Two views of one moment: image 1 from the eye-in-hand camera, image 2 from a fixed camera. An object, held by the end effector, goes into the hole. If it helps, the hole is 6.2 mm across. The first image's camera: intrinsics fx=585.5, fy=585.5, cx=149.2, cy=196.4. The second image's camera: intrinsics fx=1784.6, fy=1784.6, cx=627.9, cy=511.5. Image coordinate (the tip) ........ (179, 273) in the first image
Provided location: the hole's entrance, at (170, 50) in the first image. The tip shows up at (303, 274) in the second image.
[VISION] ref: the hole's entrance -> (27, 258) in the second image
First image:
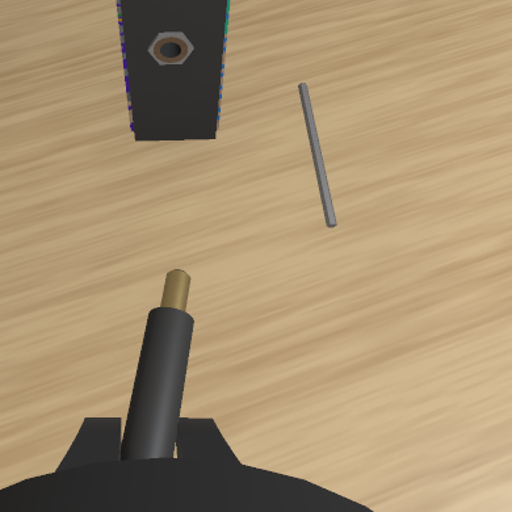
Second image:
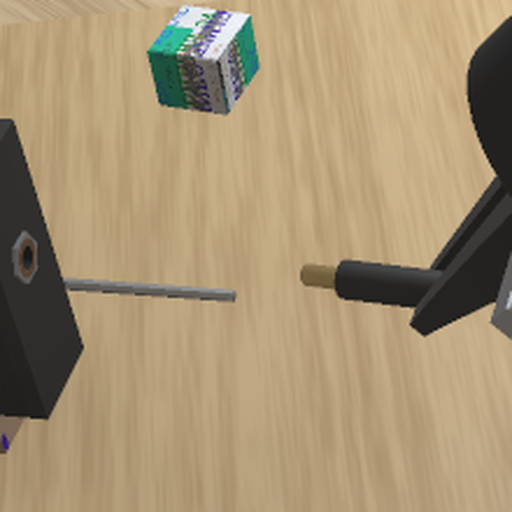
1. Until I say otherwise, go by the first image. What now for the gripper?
Tilt the object's back end 10° right and 7° away from the camera, pivoting on its tip. Shift the object 0.6 mm left and 1.7 mm away from the camera. Then guide it straight in.
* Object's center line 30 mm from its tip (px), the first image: (155, 407)
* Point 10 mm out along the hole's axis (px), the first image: (171, 75)
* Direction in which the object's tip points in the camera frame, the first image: [0.19, -0.78, 0.60]
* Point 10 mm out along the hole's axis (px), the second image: (65, 261)
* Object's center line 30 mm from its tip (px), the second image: (414, 287)
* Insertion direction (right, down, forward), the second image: [-0.99, -0.09, 0.09]
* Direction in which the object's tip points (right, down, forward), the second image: [-0.95, -0.15, 0.29]
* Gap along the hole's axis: 71.4 mm
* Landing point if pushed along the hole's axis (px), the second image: (26, 251)
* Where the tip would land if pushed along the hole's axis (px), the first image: (172, 45)
